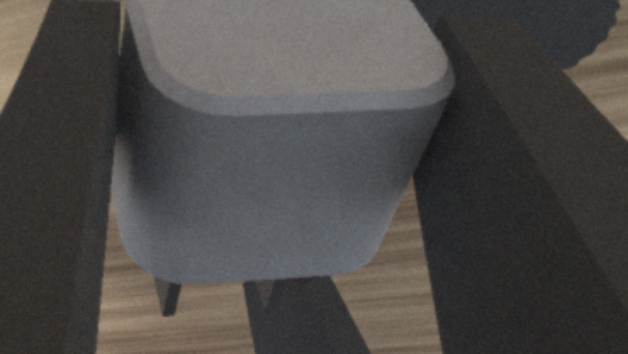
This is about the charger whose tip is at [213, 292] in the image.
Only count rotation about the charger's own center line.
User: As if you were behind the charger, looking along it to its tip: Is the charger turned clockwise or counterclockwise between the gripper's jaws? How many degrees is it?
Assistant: 12.7 degrees counterclockwise
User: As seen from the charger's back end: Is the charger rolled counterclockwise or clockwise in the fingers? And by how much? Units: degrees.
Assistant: 12.7 degrees counterclockwise
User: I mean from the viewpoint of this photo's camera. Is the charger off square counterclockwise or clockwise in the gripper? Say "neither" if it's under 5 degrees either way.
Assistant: counterclockwise
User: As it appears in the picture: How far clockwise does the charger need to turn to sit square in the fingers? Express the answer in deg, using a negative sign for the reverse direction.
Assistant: 12.7
